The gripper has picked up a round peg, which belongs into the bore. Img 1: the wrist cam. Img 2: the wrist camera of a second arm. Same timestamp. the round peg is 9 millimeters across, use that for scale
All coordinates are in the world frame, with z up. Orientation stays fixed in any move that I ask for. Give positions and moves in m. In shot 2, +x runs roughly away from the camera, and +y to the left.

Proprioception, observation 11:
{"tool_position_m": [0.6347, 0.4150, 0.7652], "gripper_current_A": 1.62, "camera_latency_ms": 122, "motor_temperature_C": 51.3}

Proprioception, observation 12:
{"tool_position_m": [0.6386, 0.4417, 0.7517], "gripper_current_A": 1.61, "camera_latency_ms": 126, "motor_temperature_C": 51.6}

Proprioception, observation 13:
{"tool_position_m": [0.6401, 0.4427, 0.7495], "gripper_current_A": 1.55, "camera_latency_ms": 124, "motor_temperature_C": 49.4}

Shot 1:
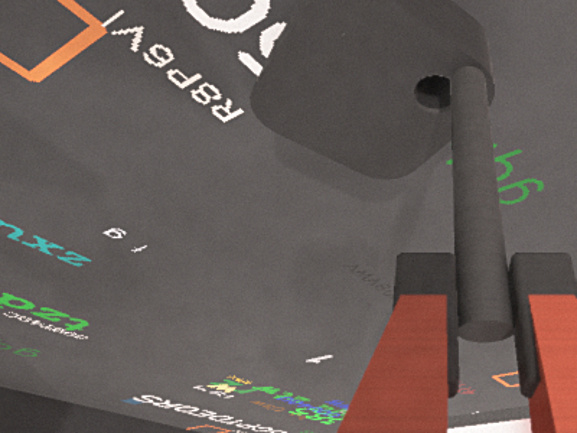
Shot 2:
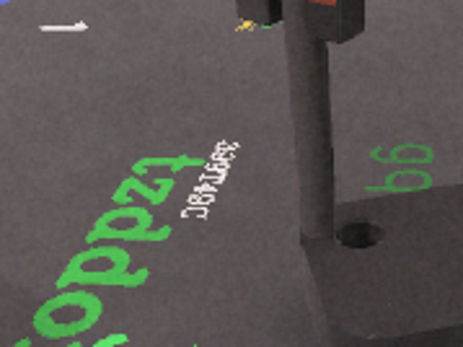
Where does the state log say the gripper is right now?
[0.6401, 0.4427, 0.7495]

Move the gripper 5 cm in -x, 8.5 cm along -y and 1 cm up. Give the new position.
[0.5901, 0.3577, 0.7595]

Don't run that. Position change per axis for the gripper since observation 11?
[0.0054, 0.0277, -0.0157]

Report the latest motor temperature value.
49.4 C
